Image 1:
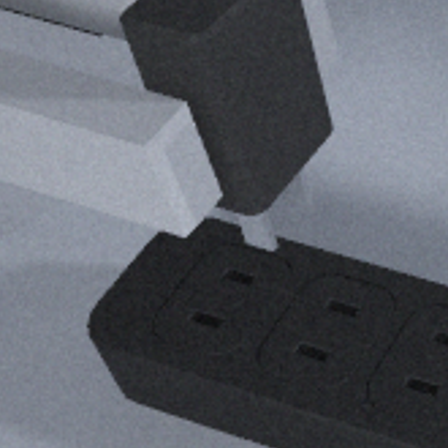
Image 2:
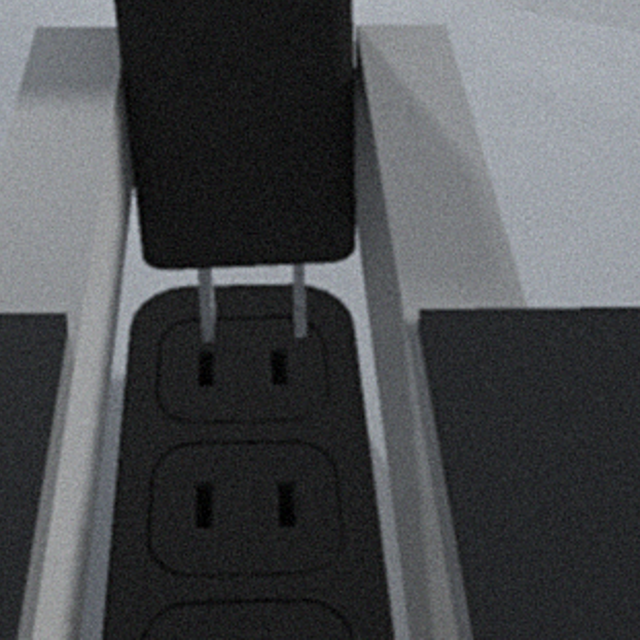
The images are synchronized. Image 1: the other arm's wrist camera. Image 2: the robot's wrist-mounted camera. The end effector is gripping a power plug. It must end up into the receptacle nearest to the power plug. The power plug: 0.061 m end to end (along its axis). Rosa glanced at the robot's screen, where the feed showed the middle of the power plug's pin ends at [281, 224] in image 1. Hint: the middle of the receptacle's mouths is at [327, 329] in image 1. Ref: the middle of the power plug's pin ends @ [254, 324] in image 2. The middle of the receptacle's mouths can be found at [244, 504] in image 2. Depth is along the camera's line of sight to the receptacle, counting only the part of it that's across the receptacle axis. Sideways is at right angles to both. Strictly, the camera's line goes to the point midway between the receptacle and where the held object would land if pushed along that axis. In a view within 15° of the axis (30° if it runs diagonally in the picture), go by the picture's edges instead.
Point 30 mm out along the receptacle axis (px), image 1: [296, 243]

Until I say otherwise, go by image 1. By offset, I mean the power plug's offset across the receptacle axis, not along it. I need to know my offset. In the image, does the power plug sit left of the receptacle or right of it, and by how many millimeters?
Left of it, 2 mm

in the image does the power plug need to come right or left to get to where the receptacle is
right
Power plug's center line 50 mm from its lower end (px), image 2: [236, 16]
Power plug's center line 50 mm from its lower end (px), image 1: [221, 31]

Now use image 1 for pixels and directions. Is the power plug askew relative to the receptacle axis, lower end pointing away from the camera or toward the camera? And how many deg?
Toward, 2°
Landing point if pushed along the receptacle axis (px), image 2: [254, 508]
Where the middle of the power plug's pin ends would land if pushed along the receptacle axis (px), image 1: [320, 333]
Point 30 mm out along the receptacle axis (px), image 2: [243, 361]

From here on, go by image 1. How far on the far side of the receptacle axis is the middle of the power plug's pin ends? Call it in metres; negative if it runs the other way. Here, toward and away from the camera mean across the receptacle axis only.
-0.001

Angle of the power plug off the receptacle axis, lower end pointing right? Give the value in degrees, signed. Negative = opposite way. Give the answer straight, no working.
-2
